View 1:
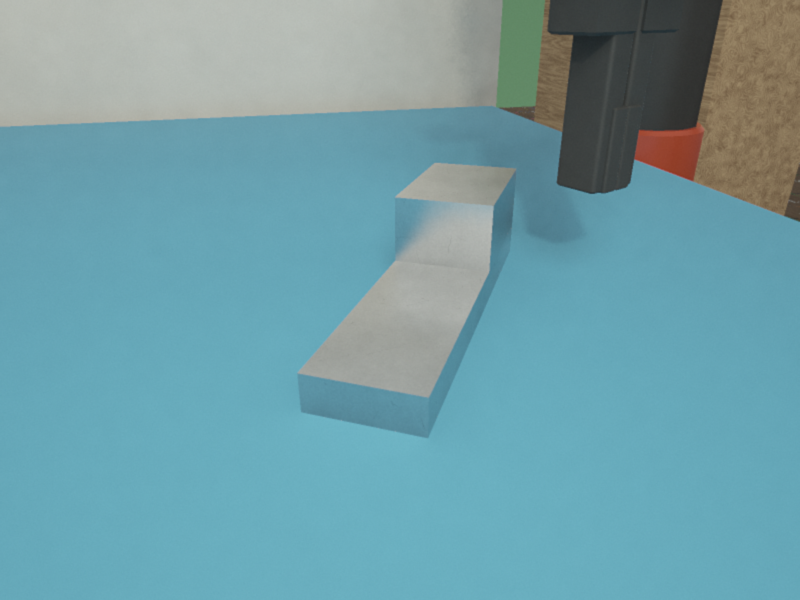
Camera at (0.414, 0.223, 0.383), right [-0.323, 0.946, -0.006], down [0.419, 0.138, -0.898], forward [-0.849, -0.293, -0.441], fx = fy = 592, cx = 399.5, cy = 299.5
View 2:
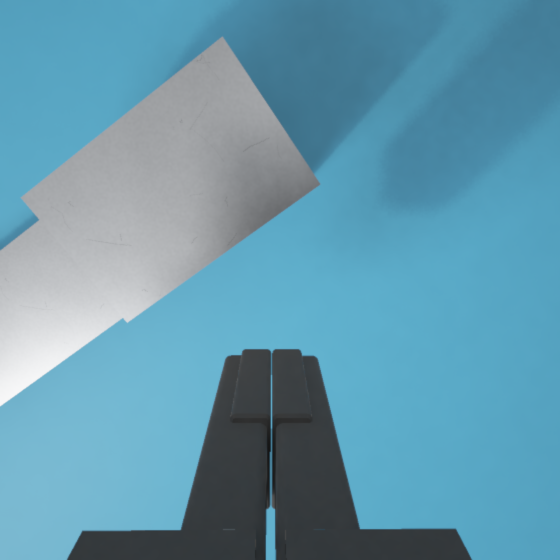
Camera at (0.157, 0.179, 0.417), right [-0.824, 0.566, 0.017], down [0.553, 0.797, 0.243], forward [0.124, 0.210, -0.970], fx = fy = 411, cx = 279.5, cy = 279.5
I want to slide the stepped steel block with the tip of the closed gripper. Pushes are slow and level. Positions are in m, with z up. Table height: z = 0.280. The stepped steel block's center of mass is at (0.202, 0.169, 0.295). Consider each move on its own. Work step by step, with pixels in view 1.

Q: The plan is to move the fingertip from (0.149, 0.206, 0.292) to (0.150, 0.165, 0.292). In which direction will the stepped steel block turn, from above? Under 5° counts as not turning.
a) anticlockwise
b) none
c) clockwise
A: Center of mass: (444, 256)
Path: (554, 230) to (466, 222)
Looking along the push, its line passes 0.053 m right of the center of mass.
Pushing on the right turns it counterclockwise.
Answer: a

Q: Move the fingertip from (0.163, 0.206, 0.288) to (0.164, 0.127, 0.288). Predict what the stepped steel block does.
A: Center of mass: (444, 256)
Path: (550, 250) to (380, 231)
Looking along the push, its line passes 0.038 m right of the center of mass.
Pushing on the right turns it counterclockwise.
Answer: It slides, and turns counterclockwise by about 50° (seen from above).

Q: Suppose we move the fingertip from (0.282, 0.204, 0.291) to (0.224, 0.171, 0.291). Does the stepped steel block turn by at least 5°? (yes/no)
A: Center of mass: (444, 256)
Path: (494, 392) to (434, 289)
Looking along the push, its line passes 0.009 m left of the center of mass.
Pushing on the left turns it clockwise.
Answer: yes
